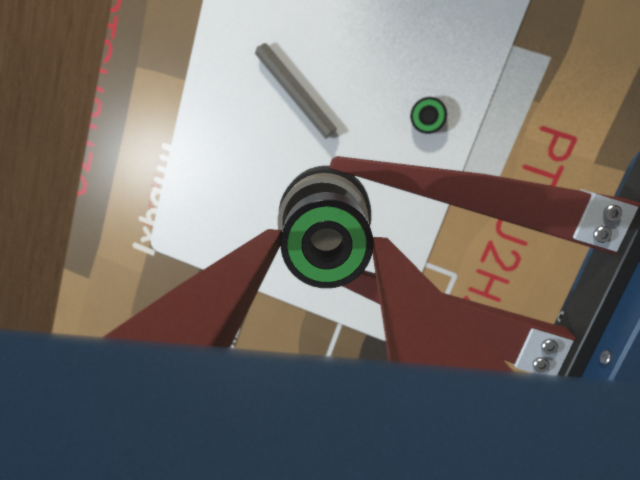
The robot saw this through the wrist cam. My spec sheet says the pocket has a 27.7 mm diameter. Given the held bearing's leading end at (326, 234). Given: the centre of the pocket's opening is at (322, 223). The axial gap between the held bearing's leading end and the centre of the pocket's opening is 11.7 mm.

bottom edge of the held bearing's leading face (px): (326, 275)
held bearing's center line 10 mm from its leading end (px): (326, 244)
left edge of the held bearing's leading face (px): (282, 235)
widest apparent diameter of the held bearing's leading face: 87 px
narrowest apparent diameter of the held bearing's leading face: 83 px
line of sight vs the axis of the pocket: 13°
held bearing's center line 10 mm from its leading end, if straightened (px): (324, 243)
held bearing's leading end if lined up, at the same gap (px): (320, 231)
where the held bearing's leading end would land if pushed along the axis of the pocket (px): (327, 226)
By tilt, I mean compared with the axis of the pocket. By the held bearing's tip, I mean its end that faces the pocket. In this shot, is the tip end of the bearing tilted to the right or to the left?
It's tilted to the left.
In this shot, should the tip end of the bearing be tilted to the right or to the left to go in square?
It should be tilted to the right.
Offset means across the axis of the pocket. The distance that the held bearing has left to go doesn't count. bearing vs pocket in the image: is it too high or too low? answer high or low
low
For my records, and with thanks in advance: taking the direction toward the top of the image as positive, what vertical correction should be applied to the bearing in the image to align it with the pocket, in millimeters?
+1.0 mm
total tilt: 4°
